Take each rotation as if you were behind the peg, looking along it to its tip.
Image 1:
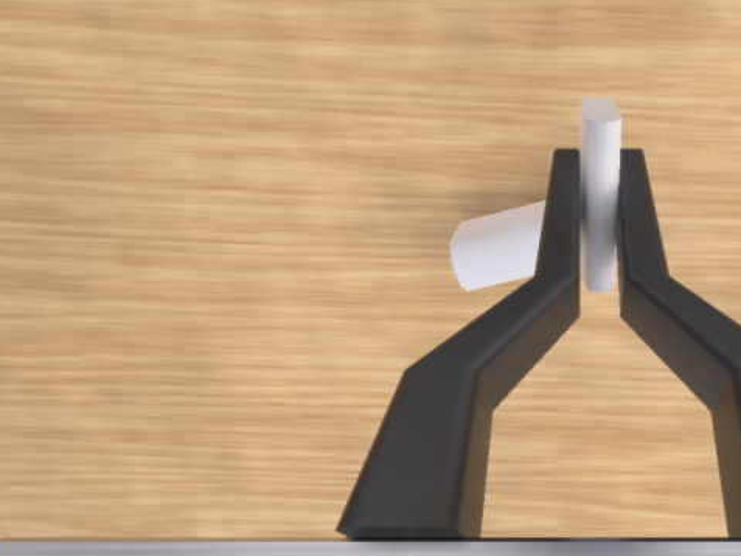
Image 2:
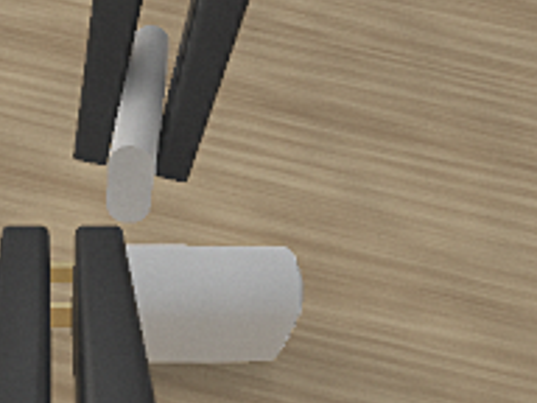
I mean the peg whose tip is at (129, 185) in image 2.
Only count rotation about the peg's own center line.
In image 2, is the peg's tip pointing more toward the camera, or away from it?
Toward
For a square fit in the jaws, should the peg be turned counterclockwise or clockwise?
Counterclockwise
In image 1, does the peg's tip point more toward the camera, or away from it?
Toward
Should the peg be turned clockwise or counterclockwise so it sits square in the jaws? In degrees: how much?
Counterclockwise, 9°
